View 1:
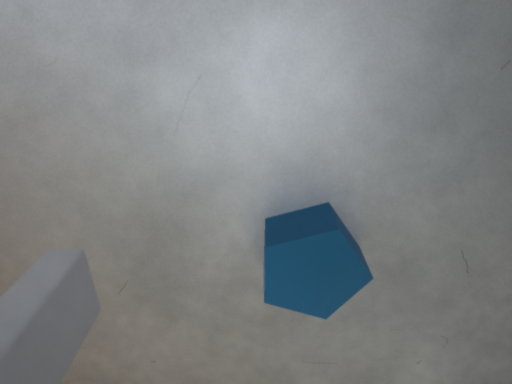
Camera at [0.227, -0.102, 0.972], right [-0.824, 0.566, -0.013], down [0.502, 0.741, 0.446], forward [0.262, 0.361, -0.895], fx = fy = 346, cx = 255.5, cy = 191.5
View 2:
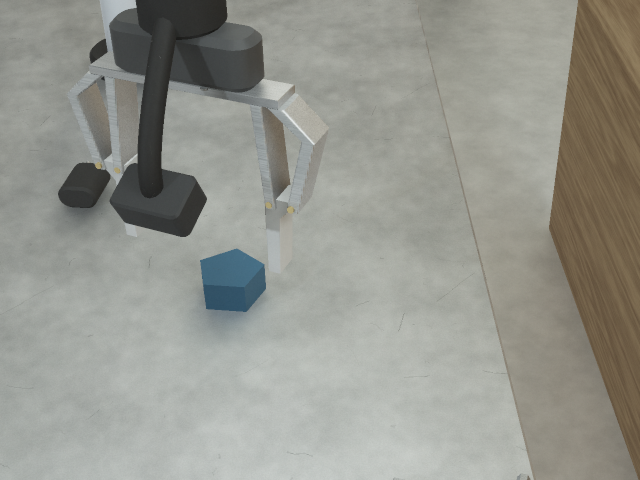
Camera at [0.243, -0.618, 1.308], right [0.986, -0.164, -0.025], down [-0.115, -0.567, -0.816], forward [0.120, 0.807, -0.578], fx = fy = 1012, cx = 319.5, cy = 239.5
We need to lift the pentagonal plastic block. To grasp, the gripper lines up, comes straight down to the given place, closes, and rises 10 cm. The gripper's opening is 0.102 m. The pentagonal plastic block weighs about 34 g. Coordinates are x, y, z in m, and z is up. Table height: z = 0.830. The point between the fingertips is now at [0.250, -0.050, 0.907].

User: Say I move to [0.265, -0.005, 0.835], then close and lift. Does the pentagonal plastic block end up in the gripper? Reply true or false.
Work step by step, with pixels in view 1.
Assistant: Open fingertips: [202, 253] and [414, 252]
Their height above the table: 0.005 m
Way in: clear.
The fingers overlap it by 0.018 m from their tips.
Width at the pads: 0.047 m
Once gripped, the pads press on it head-on.
Weight: about 34 g
Center of mass: [309, 260], 0.002 m horizontally from the middle of where it's gripped
The pads can hold that.
Answer: true

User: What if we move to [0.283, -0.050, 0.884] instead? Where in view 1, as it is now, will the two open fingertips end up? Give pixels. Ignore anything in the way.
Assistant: [51, 278] and [366, 277]

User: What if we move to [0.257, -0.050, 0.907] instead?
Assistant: [71, 295] and [488, 293]
